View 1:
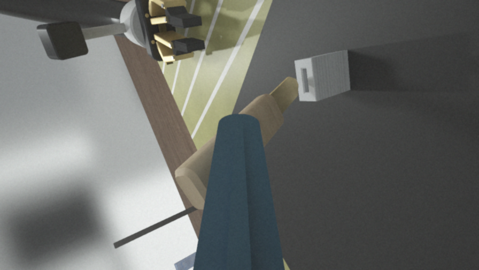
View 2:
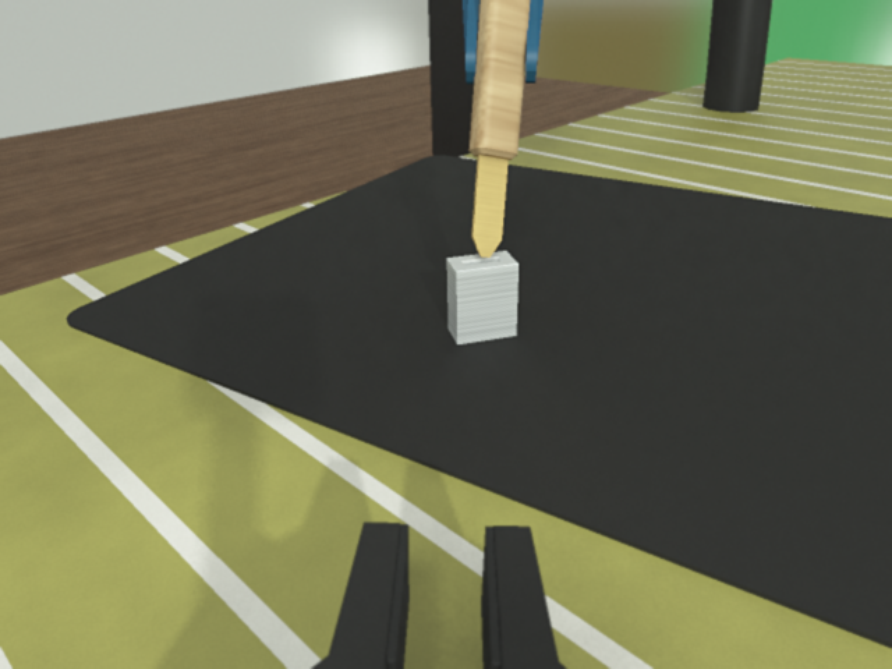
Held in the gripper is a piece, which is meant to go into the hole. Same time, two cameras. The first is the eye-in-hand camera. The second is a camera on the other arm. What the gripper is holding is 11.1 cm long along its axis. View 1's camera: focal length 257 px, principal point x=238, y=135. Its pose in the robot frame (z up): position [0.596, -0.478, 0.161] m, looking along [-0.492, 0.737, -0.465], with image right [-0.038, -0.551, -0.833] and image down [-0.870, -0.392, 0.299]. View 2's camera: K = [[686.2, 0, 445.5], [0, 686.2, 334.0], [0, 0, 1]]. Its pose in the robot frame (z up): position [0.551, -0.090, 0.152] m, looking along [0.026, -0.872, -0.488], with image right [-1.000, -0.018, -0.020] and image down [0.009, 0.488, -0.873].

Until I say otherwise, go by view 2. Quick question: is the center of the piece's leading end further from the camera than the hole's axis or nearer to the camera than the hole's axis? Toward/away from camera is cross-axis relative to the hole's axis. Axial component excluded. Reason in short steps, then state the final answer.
View 2: tip at x=485, y=257, hole at x=482, y=260
View 1: tip at x=296, y=81, hole at x=304, y=80
Let g be the gap along the axis, d the offset away from view 2's camera, and s the offset to the right in view 2
s ≈ 1.2 mm
In view 2 it looks 1.5 mm out along the axis: 0.92 g + 0.39 d = 1.5
In view 1 it looks 5.2 mm out along the axis: 0.71 g - 0.63 d + 0.32 s = 5.2
Solving: g = 3.3 mm, d = -3.9 mm
Answer: Nearer

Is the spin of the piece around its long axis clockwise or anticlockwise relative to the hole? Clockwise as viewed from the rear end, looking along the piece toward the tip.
Anticlockwise

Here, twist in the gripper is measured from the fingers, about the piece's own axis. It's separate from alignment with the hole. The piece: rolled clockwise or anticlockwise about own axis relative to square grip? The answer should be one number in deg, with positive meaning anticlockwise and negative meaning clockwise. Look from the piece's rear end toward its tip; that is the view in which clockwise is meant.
+31

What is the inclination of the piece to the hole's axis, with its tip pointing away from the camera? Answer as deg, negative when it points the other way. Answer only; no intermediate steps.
-26

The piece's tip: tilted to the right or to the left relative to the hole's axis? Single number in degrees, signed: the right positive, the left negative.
-4

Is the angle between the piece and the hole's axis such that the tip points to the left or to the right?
Left

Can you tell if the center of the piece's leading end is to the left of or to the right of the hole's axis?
Right

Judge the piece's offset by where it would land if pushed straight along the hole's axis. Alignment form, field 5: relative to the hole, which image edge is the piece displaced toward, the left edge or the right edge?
Right edge
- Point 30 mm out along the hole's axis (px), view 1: x=269, y=90
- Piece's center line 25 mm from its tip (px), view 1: x=282, y=97
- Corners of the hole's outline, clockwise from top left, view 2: x=463, y=261, x=498, y=257, x=500, y=259, x=466, y=264
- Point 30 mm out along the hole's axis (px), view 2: x=482, y=192
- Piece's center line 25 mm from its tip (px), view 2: x=489, y=197
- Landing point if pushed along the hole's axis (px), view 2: x=485, y=264
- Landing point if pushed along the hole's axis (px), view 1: x=300, y=80

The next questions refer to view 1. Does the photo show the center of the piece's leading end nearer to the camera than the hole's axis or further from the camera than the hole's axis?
Further

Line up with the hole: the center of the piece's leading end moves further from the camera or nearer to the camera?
Nearer
